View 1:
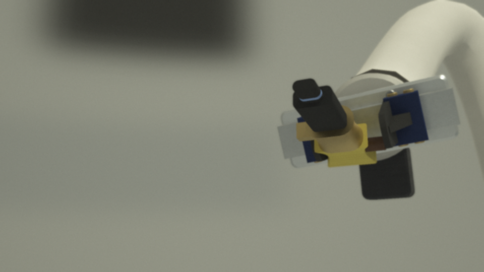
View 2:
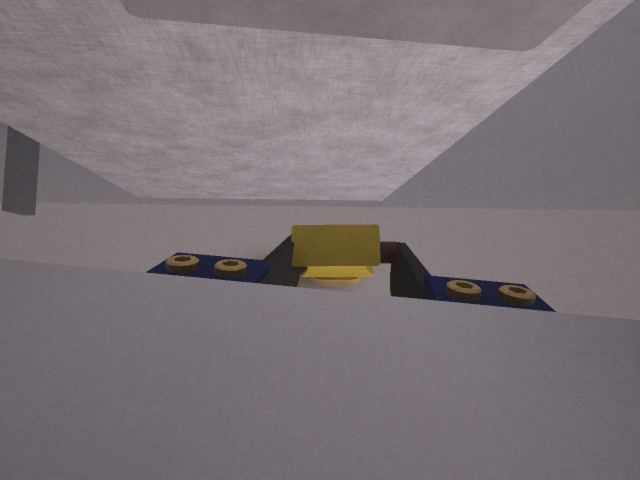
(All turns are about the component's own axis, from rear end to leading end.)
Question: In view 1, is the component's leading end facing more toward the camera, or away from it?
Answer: Toward

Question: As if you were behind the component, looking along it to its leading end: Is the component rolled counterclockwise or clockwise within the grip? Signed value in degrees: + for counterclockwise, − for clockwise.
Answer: 6

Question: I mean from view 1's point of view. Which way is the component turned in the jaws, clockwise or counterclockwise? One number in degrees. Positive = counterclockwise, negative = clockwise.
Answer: -6
